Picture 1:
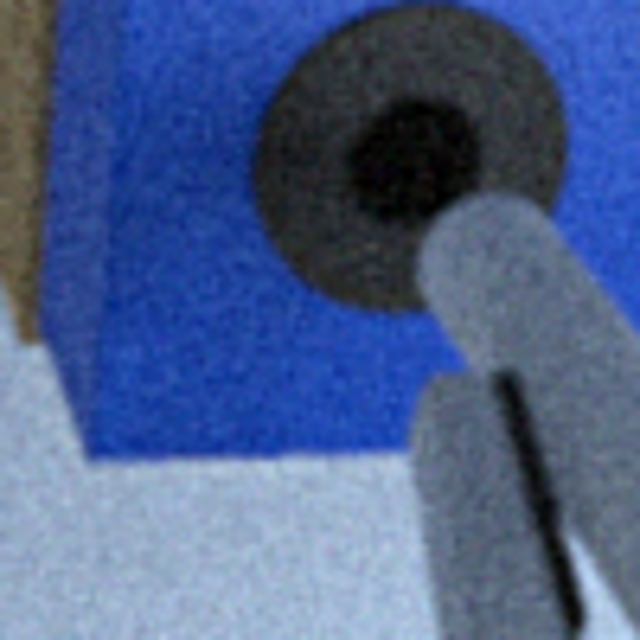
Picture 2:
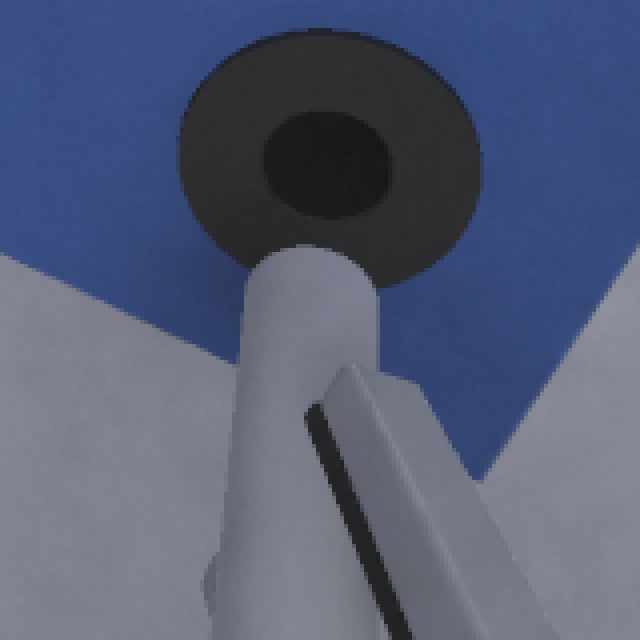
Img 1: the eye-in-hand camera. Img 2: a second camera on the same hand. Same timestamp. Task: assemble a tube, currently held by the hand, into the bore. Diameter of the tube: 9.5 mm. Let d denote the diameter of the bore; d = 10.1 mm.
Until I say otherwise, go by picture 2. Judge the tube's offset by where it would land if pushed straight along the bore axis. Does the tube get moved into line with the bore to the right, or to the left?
right
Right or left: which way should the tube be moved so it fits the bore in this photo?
right
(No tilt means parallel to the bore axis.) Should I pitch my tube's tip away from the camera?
Yes.
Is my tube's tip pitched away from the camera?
No.
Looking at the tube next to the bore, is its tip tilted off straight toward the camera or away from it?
Its tip is tilted off toward the camera.
